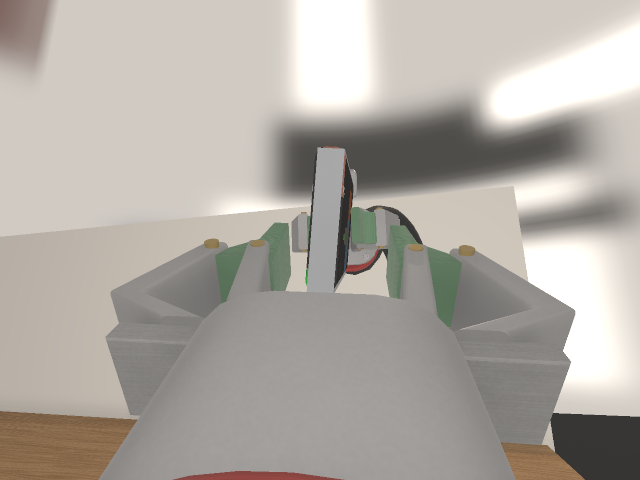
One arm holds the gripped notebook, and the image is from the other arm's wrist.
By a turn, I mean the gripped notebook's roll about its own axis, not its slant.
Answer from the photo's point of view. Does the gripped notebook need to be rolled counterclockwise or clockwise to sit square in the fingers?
Counterclockwise
